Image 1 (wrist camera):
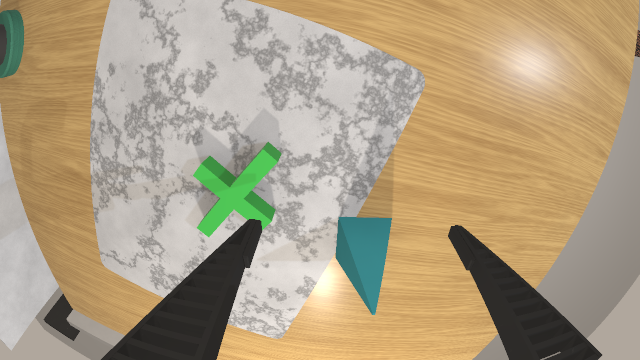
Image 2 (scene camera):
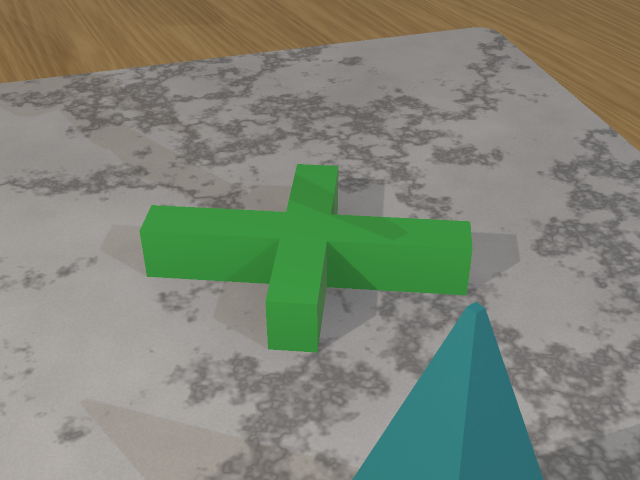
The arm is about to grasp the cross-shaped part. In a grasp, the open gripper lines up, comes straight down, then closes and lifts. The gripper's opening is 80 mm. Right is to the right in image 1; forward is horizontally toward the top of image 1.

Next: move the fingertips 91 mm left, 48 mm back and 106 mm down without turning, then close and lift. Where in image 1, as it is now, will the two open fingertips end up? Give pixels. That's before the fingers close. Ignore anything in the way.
(195, 195) and (282, 201)

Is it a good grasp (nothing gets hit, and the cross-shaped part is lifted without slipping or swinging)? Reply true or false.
true
